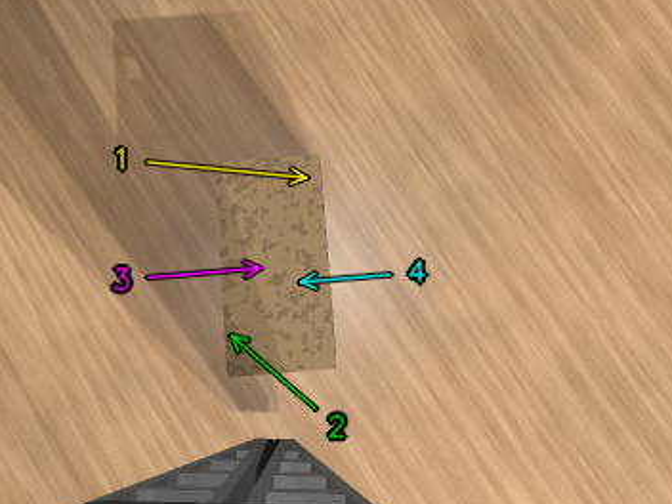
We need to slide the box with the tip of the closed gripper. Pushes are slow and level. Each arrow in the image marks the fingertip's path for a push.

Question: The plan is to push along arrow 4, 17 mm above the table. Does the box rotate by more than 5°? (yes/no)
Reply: yes

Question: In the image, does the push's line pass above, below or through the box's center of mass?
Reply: Below it

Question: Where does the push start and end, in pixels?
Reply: From (390, 274) to (300, 282)
